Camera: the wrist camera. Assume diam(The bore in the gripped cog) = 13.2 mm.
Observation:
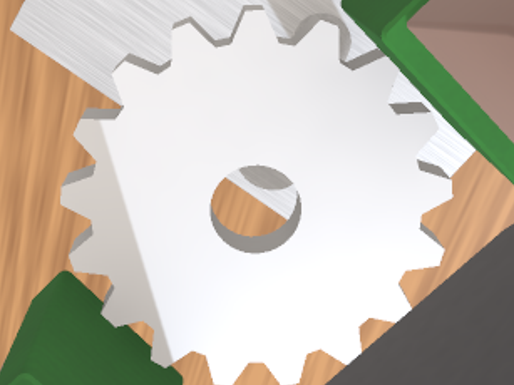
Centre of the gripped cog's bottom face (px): x=253, y=194
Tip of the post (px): x=269, y=159
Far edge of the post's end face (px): x=257, y=186
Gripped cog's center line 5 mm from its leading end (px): x=254, y=203
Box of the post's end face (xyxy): [235, 127, 304, 190]
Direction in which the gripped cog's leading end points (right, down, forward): [0.02, -0.31, 0.95]
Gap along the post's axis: 11 mm
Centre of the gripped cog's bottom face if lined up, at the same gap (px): x=254, y=194
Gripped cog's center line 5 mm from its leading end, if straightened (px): x=246, y=211
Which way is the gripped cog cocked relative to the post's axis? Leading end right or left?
Left
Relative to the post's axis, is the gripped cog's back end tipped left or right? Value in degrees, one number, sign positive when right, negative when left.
8
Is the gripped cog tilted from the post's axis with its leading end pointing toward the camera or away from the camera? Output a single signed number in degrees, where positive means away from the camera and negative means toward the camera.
19
